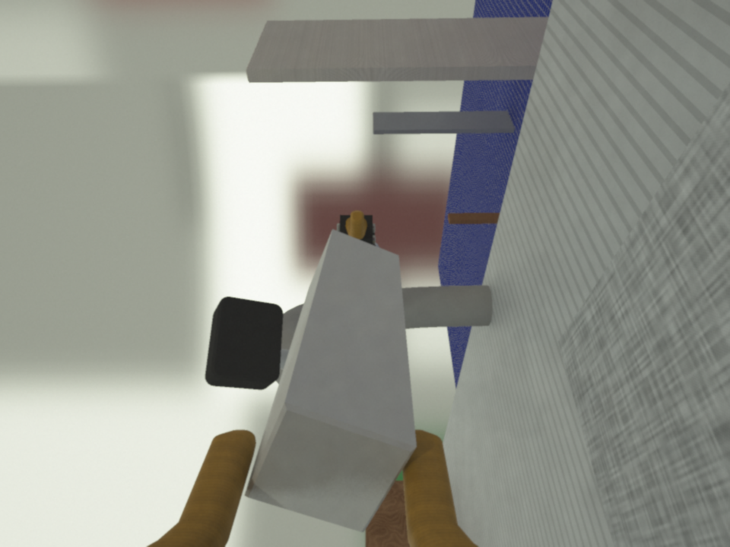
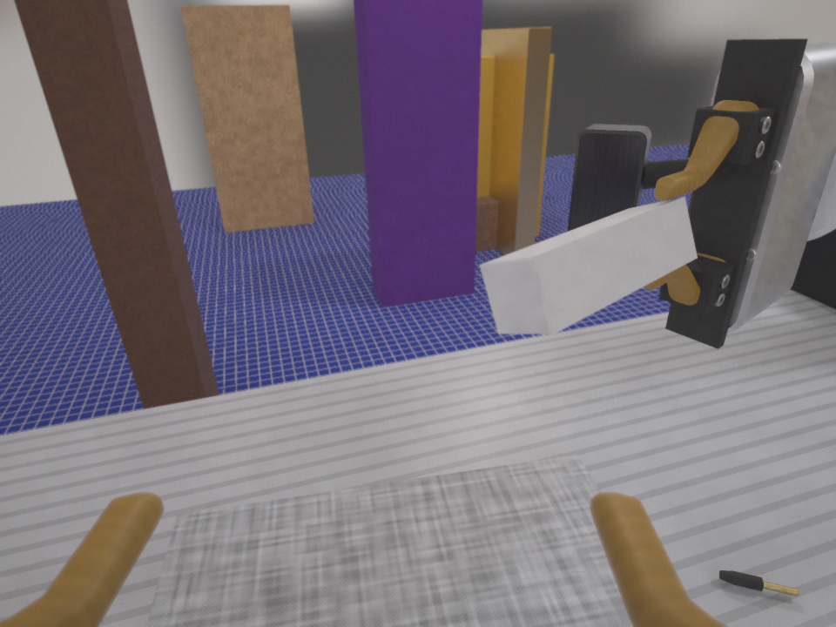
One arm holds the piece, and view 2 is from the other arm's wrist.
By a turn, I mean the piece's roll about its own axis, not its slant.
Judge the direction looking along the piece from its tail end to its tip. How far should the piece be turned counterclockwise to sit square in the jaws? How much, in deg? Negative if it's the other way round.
23
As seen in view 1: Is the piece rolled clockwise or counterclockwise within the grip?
clockwise
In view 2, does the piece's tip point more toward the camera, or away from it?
toward
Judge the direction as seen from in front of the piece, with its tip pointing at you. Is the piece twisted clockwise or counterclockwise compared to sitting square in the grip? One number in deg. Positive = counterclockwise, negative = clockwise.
23
